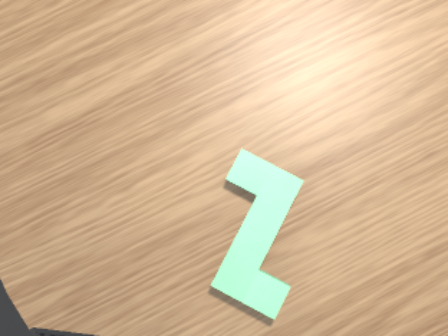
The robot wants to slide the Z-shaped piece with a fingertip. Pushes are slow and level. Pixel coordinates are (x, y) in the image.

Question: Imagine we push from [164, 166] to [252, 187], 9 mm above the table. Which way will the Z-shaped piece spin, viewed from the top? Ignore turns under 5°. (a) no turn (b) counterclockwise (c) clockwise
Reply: c
